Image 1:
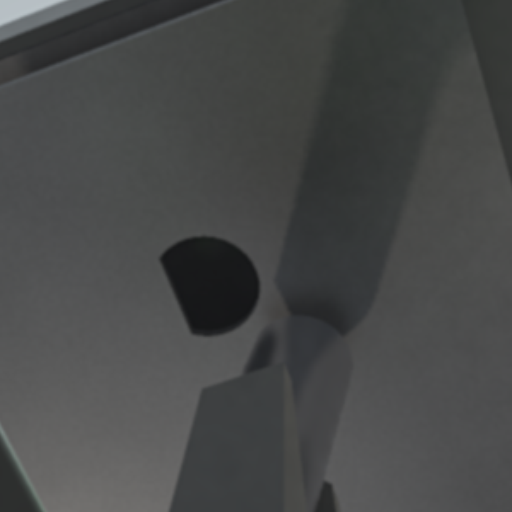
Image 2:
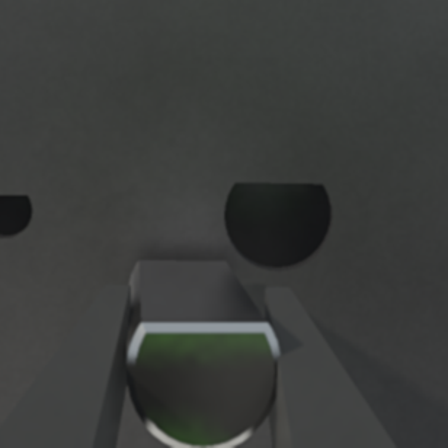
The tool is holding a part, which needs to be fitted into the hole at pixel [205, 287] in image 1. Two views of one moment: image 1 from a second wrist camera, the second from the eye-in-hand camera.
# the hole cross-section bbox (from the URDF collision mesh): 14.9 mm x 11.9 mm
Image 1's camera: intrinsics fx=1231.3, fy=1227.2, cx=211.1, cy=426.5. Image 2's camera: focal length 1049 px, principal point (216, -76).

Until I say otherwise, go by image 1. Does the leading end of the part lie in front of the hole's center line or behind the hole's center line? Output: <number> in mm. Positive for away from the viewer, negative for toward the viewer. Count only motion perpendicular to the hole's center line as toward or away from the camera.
7.7
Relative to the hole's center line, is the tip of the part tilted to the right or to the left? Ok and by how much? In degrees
right, 8°
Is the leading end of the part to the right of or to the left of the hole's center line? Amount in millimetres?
right, 14.0 mm
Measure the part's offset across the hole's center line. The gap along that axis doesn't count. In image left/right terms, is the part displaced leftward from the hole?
No
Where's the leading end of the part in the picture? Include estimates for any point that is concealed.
(301, 361)
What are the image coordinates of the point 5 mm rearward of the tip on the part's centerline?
(295, 377)
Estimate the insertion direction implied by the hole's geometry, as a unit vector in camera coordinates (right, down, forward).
[0.08, -0.51, 0.86]
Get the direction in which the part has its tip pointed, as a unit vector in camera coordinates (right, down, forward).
[0.22, -0.48, 0.85]
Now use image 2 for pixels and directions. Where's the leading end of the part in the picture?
(181, 291)
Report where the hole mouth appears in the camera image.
(278, 215)
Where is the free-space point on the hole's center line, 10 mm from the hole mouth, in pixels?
(283, 232)
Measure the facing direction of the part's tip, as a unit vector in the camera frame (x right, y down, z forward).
[-0.08, 0.19, 0.98]
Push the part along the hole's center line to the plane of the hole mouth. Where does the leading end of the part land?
(182, 283)
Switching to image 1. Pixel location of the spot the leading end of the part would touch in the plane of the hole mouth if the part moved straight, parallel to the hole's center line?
(302, 348)
